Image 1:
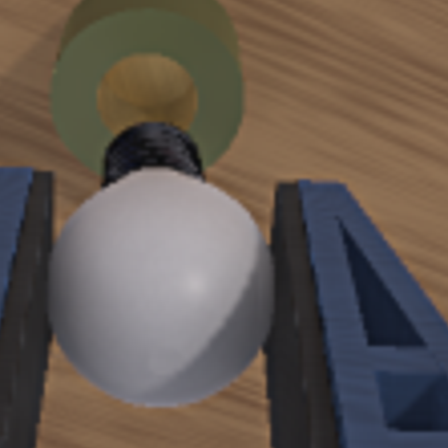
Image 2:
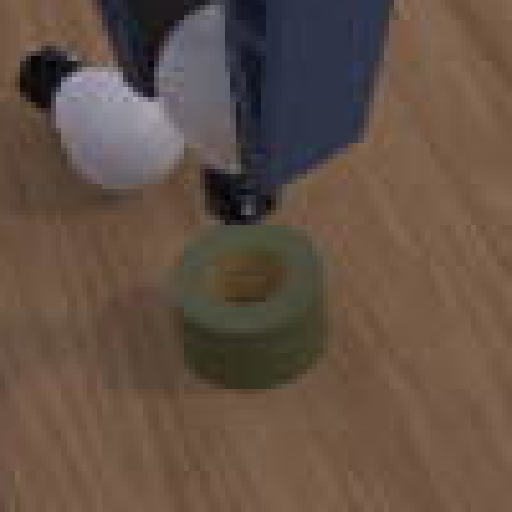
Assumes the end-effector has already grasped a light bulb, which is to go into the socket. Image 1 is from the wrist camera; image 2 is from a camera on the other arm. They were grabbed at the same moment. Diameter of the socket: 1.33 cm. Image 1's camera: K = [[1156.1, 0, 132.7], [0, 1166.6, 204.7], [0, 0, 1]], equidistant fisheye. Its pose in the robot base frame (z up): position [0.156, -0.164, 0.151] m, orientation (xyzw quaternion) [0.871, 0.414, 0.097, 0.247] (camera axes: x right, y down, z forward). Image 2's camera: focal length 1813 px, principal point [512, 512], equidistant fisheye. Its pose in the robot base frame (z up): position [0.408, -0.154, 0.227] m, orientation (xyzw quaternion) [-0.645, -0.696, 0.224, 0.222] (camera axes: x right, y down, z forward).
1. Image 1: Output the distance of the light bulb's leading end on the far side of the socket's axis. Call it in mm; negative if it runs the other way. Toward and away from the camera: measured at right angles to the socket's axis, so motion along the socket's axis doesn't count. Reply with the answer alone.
-0.1
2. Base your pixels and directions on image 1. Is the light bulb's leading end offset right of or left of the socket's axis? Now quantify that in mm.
1.0 mm right
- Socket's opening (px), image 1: [147, 101]
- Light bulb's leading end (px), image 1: [151, 164]
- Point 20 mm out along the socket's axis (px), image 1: [142, 176]
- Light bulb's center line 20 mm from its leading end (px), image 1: [158, 257]
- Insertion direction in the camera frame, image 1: [0.04, -0.51, 0.86]
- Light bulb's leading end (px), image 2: [241, 201]
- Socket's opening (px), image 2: [246, 274]
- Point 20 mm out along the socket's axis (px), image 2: [235, 185]
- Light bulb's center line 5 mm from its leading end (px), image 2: [240, 178]
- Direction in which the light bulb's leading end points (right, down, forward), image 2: [-0.07, 0.57, 0.82]
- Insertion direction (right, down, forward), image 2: [-0.02, 0.60, 0.80]
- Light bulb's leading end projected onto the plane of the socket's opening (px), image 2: [251, 277]
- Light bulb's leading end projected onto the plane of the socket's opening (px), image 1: [154, 100]
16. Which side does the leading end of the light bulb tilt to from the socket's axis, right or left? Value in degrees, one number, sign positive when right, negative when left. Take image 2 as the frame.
-2
